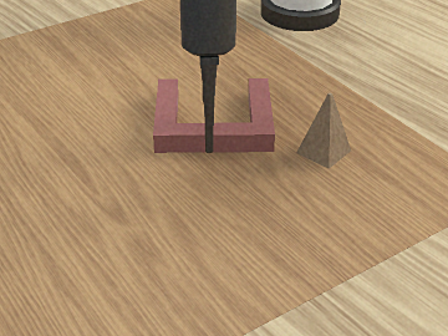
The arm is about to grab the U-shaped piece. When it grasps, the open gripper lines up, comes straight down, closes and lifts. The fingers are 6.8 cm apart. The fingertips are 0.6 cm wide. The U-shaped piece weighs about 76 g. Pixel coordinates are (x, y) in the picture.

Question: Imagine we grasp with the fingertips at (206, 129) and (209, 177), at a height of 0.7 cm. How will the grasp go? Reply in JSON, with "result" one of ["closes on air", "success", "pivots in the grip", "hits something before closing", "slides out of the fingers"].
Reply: {"result": "success"}
